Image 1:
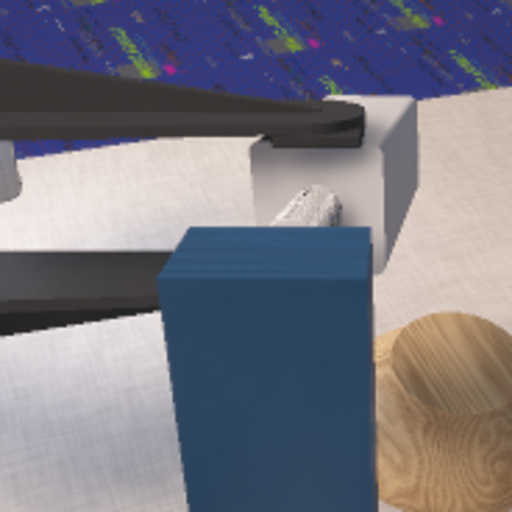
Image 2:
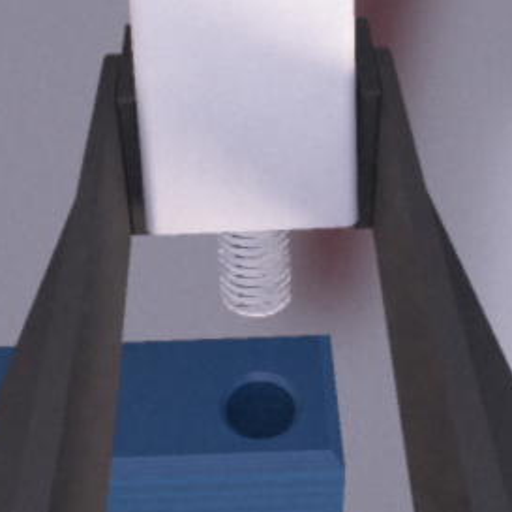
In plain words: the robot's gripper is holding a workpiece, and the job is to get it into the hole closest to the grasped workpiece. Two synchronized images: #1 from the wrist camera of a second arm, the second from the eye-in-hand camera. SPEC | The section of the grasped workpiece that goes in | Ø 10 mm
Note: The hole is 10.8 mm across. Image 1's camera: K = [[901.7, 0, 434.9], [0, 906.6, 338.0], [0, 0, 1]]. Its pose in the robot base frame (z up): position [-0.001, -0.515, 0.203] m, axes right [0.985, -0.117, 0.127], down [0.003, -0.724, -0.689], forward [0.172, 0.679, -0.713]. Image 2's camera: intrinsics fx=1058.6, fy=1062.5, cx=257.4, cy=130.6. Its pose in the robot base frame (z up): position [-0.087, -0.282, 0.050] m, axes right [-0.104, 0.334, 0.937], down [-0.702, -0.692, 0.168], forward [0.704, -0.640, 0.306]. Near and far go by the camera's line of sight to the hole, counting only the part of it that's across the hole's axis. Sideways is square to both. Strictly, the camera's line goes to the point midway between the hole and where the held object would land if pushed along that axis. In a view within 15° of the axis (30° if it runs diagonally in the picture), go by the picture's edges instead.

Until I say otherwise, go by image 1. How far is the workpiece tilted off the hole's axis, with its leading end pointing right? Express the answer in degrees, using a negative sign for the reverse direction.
-9
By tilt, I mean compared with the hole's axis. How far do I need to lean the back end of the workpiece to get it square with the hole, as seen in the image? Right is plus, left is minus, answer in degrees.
-9°
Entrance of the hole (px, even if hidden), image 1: (272, 298)
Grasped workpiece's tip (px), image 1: (291, 243)
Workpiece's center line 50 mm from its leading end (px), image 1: (350, 169)
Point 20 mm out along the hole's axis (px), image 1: (287, 251)
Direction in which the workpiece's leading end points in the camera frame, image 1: [-0.13, 0.42, -0.90]
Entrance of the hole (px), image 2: (260, 404)
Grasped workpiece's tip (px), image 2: (256, 295)
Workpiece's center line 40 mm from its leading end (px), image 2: (244, 32)
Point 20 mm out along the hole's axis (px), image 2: (258, 315)
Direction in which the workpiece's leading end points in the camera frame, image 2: [0.04, 0.87, 0.48]
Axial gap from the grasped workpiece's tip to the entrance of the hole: 23.9 mm
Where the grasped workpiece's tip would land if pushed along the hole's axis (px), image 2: (259, 403)
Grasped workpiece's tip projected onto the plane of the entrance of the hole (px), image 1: (273, 299)
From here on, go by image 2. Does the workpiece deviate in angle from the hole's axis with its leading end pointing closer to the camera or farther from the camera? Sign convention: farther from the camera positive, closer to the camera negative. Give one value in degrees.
-9
